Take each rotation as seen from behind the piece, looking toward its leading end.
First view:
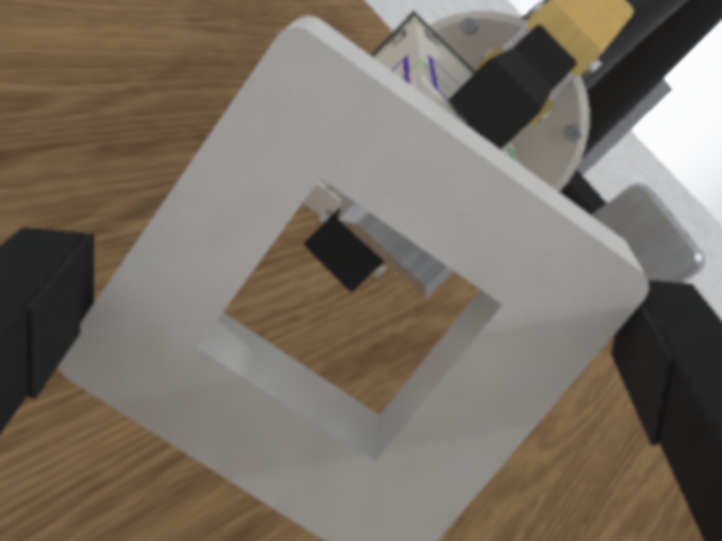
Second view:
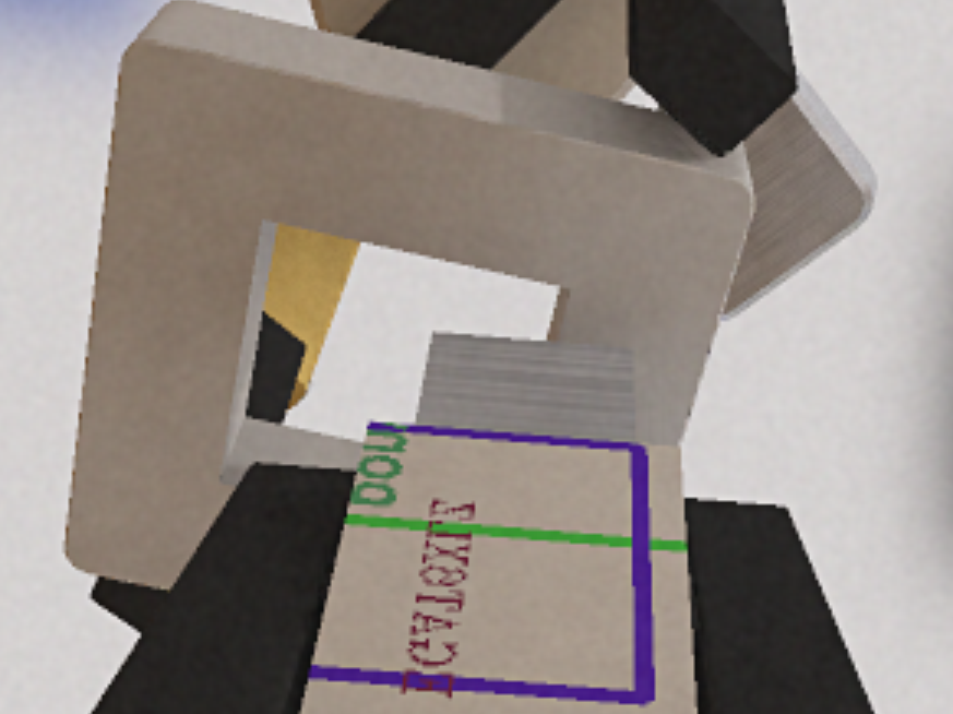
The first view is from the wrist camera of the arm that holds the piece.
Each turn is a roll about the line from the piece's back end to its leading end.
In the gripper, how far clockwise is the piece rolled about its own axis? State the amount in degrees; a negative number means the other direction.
31
